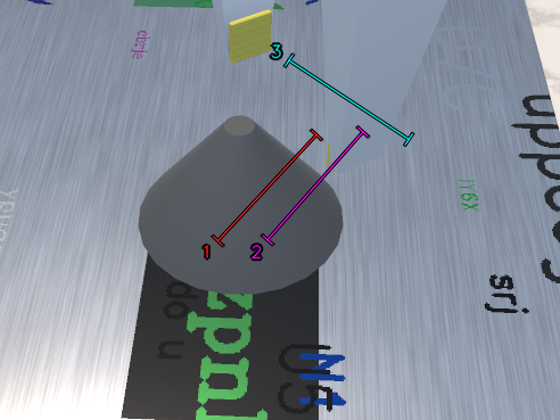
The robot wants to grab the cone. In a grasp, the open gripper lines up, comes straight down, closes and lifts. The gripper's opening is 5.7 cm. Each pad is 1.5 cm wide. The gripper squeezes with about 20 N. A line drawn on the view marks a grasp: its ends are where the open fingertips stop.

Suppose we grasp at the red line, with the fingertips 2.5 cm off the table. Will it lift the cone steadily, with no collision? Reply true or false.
false
